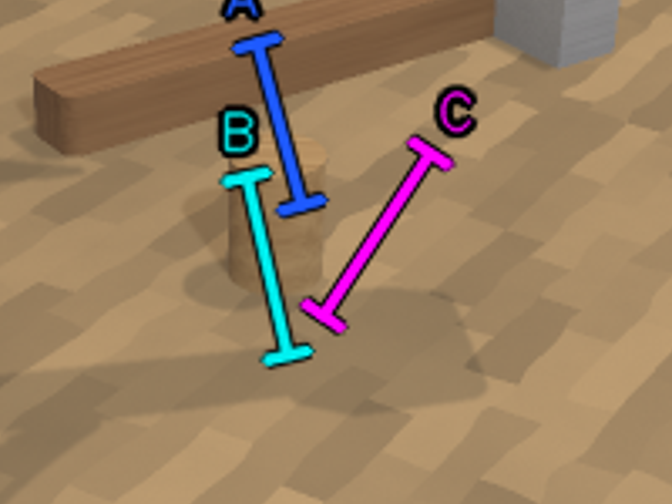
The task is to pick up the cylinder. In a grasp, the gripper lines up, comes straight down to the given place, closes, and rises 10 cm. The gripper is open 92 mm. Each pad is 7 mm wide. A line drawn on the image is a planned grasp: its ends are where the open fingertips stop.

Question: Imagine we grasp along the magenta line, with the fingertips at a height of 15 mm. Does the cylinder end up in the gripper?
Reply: No
